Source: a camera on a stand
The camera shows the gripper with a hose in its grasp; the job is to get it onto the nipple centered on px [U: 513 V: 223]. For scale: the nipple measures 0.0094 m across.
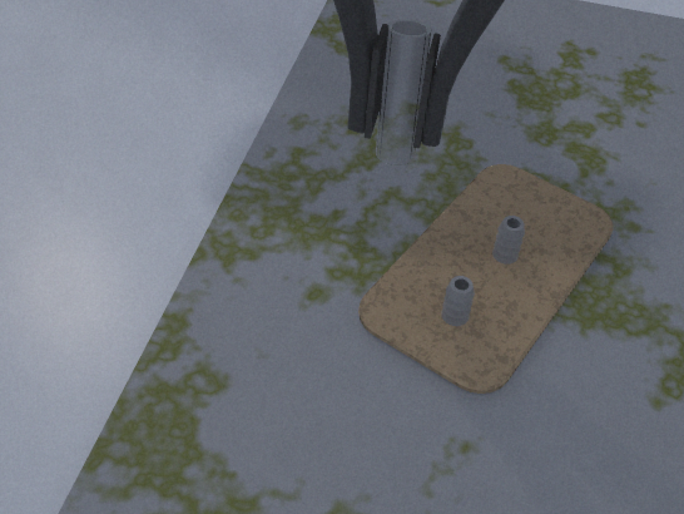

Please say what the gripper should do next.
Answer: Tilt the hose's top 10° nearer to the camera, pivoting on its lower end. Move the hose 41.8 mm to the right and 11.5 mm further from the camera. Then push it straight on.
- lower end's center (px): (395, 155)
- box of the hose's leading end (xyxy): [375, 145, 415, 165]
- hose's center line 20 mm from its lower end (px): (401, 96)
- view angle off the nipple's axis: 46°
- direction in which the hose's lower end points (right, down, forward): [-0.09, 0.78, 0.62]
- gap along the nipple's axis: 31.5 mm
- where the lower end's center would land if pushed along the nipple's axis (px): (388, 225)
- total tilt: 10°
